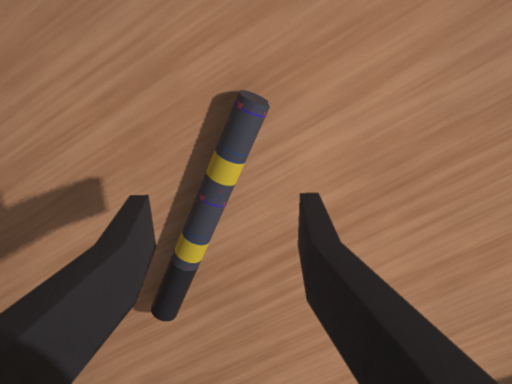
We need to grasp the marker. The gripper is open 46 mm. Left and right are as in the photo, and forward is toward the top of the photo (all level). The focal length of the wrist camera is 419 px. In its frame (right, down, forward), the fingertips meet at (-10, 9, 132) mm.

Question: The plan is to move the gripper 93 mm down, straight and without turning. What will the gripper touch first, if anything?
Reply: The table

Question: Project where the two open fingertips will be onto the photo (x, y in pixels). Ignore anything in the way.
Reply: (191, 127) and (281, 125)

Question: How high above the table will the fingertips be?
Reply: -8 mm

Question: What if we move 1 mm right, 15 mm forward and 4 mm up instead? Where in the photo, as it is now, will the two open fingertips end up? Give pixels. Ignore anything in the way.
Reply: (145, 187) and (304, 185)

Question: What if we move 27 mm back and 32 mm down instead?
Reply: (175, 238) and (287, 236)

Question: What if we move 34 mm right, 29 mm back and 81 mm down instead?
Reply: (257, 187) and (346, 186)
